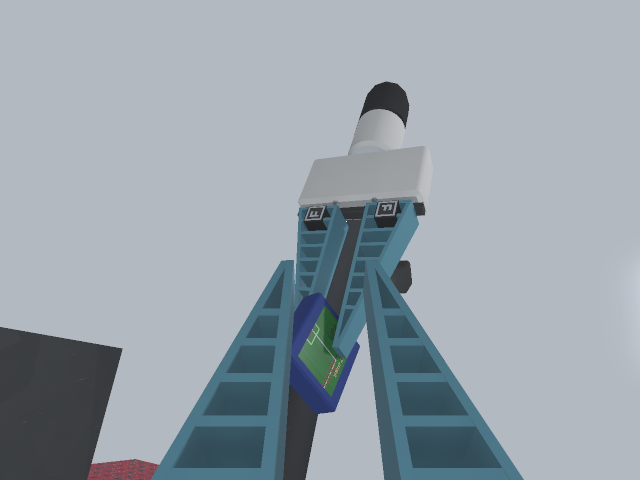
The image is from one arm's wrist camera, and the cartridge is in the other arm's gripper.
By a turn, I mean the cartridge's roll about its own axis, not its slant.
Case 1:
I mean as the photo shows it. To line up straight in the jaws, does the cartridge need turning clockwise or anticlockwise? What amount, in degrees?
Clockwise, 20 deg
